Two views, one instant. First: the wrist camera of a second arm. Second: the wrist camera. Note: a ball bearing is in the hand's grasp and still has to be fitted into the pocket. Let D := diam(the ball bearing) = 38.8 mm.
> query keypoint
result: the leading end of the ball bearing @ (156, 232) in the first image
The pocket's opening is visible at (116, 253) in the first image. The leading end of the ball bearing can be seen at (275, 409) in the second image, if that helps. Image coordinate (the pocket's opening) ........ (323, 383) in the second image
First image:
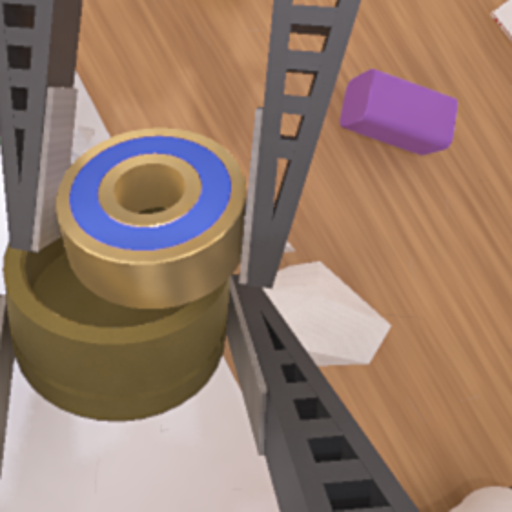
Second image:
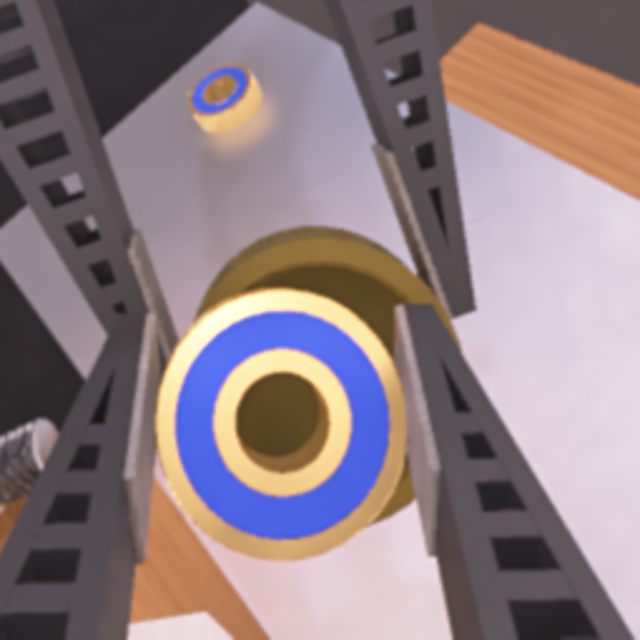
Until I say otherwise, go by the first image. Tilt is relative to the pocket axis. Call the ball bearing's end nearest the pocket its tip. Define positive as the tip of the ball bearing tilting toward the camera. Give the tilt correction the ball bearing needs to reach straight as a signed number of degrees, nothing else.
7
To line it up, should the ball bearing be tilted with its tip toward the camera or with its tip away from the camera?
Tilt it 7° with its tip toward the camera.
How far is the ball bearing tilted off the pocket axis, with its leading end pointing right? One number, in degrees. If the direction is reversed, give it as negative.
6
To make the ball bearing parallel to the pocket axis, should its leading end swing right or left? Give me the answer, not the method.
Left
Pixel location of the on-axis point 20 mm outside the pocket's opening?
(113, 177)
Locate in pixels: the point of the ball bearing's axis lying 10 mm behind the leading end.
(151, 198)
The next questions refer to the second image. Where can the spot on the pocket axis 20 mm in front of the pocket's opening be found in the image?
(330, 418)
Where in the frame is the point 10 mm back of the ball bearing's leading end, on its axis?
(280, 418)
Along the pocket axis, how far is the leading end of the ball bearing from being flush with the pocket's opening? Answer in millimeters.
5.2 mm
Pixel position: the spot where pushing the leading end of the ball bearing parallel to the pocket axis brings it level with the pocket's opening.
(275, 400)
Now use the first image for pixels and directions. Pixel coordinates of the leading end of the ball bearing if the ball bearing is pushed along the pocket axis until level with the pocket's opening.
(156, 250)
